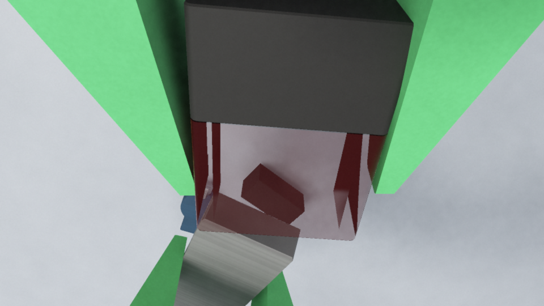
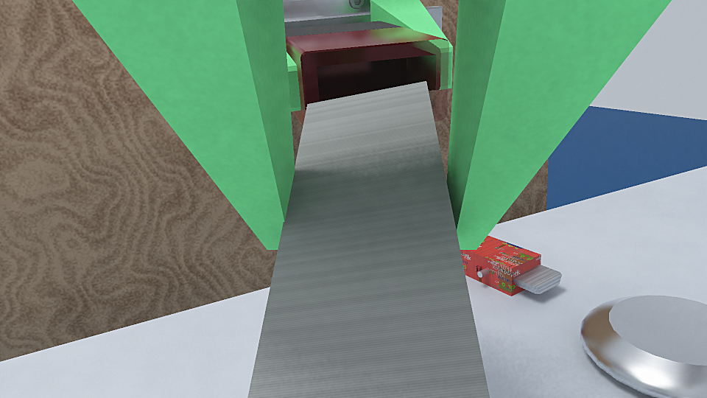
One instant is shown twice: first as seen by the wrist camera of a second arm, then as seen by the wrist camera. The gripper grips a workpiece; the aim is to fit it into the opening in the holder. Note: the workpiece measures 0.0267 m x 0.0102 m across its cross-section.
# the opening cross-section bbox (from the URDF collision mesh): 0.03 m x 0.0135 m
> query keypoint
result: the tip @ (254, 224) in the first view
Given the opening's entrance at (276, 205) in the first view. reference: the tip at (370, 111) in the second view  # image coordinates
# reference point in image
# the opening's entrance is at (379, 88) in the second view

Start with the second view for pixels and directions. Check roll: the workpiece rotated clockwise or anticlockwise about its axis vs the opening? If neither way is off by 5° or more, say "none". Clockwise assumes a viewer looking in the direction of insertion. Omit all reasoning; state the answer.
anticlockwise

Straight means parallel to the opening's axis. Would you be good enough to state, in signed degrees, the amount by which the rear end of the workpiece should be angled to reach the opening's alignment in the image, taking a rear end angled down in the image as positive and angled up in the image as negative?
-14°

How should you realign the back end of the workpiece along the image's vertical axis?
Tilt it up

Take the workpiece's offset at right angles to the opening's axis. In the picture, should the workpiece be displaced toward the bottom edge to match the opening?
No

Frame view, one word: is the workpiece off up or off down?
down

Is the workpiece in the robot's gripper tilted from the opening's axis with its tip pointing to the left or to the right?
right

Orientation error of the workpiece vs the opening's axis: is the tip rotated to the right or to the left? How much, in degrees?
16° right

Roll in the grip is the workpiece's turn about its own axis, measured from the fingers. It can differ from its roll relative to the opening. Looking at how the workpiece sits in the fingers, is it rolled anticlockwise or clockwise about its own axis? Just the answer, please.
anticlockwise

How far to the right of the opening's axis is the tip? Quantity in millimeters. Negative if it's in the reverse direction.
-5.3

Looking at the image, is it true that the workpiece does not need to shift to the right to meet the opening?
No
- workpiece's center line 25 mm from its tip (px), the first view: (228, 258)
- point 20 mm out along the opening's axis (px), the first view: (270, 255)
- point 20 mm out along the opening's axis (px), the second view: (408, 107)
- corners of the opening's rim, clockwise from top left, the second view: (316, 66), (436, 54), (435, 108), (321, 122)
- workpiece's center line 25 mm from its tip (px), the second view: (370, 175)
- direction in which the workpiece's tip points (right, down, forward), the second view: [0.02, -0.62, 0.79]
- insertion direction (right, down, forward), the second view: [-0.27, -0.40, 0.88]
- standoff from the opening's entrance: 10.4 mm
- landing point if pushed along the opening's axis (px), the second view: (358, 101)
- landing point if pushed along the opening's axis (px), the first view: (255, 196)
